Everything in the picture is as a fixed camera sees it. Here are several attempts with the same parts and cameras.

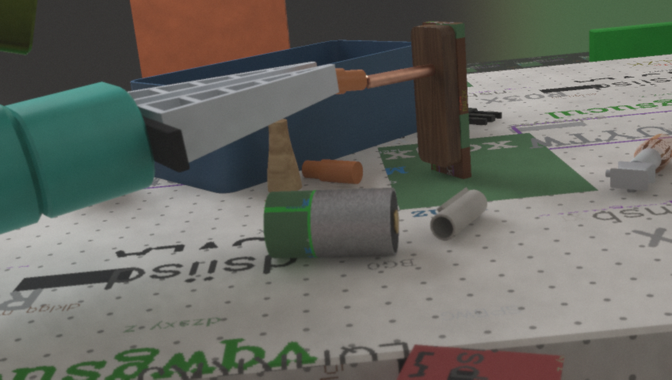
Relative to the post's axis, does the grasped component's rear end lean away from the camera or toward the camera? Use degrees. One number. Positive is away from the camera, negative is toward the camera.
1.0
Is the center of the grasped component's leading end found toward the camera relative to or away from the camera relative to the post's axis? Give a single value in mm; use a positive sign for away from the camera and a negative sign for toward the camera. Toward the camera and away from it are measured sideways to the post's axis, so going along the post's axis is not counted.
-0.2
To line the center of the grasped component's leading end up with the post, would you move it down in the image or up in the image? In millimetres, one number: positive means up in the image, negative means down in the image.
-1.9
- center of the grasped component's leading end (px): (362, 79)
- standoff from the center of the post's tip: 2.6 mm

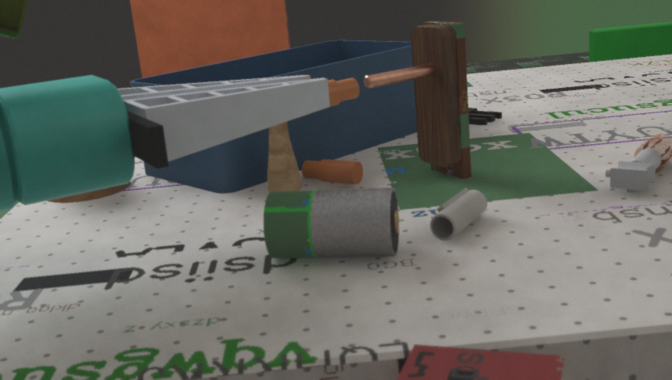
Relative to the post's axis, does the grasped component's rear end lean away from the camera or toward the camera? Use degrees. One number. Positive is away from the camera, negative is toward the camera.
0.5
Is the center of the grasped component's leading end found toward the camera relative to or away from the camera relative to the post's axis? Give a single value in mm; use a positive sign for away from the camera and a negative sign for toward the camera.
0.4
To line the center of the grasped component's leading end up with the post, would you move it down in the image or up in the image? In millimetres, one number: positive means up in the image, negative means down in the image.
1.8
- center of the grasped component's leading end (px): (354, 87)
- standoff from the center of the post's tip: 8.3 mm

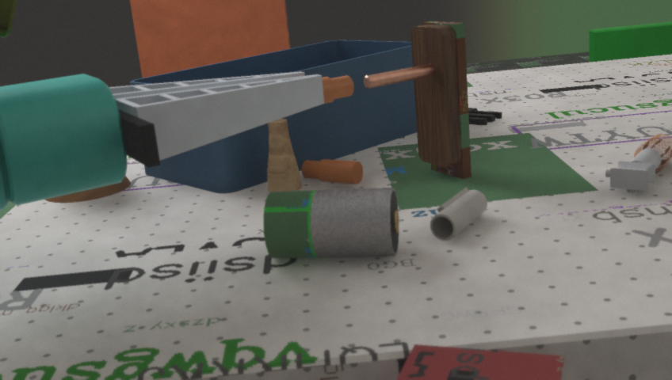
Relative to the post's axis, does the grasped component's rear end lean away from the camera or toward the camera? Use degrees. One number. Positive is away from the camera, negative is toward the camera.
0.0
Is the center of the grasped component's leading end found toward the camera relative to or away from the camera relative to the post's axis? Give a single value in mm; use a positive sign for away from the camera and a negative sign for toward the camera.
0.0
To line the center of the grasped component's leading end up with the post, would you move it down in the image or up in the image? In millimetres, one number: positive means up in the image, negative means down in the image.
0.0
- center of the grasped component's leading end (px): (348, 85)
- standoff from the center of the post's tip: 11.9 mm

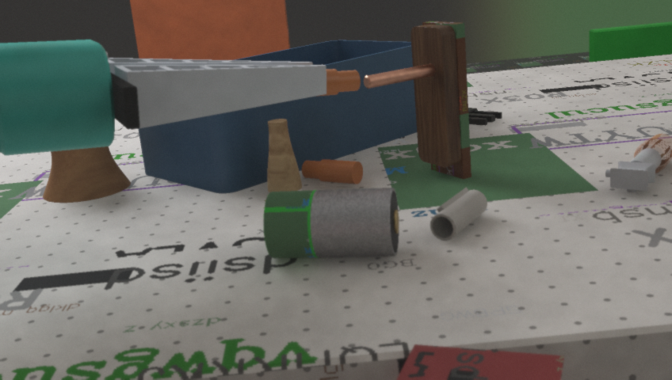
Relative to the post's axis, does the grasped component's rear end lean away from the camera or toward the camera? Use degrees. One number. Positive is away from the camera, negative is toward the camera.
5.5
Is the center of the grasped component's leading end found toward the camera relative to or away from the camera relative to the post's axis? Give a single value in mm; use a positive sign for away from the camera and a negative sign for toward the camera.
-2.4
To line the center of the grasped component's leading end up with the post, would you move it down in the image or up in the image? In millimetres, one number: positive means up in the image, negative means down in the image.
-2.1
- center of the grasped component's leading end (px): (356, 80)
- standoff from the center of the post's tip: 7.8 mm

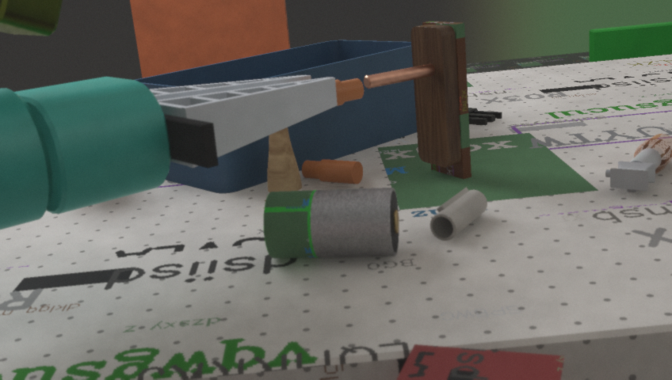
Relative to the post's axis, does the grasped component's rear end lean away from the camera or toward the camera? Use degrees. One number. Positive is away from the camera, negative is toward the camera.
0.0
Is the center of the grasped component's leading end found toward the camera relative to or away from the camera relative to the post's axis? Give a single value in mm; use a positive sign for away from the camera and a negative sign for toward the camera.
-1.6
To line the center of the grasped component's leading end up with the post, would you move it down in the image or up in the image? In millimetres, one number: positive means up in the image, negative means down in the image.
2.6
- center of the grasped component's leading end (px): (358, 88)
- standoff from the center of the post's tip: 6.7 mm

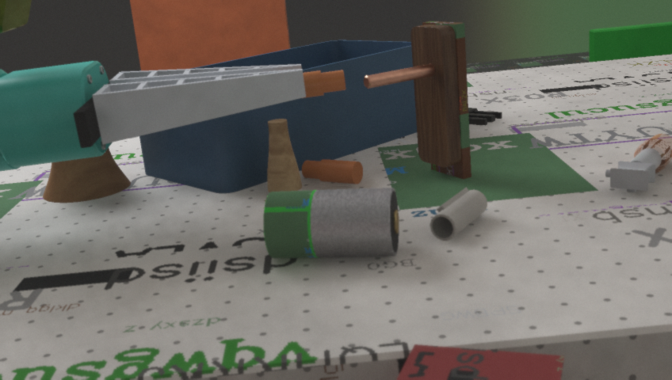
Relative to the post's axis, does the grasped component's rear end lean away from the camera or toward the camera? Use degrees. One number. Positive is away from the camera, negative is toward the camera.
26.3
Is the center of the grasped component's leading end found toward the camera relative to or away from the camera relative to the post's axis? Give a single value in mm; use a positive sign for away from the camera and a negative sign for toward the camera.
11.2
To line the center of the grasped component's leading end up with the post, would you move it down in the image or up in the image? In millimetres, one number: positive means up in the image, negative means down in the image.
-3.7
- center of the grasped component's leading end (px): (344, 79)
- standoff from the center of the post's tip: 7.5 mm

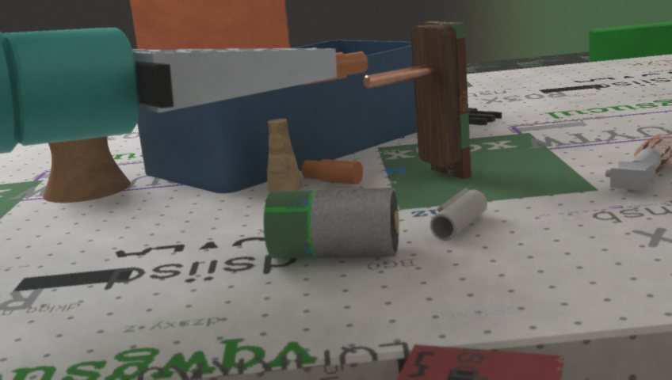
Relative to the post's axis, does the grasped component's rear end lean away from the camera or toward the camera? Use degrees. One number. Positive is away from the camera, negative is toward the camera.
3.7
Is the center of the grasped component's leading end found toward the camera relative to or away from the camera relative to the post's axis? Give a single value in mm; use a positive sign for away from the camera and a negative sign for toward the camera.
-3.5
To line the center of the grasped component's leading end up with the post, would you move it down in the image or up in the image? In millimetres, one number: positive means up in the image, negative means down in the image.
-11.8
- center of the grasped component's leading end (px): (363, 61)
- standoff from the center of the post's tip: 1.9 mm

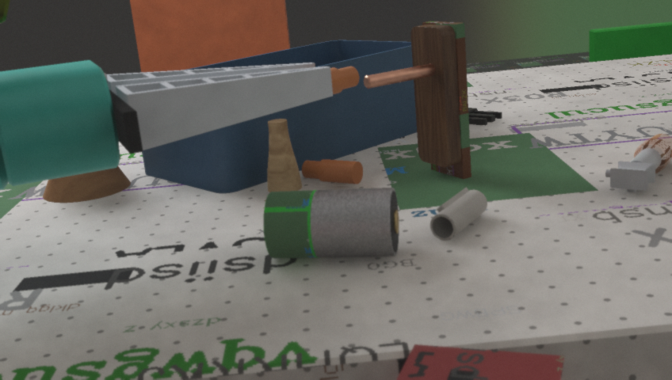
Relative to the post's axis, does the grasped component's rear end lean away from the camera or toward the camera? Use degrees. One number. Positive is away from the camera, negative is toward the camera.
-10.8
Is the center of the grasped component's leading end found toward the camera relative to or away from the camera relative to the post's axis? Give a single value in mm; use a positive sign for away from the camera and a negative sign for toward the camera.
-0.7
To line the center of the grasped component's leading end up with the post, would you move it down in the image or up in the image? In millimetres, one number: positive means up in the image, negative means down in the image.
-4.8
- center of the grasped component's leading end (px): (352, 76)
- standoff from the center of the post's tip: 8.7 mm
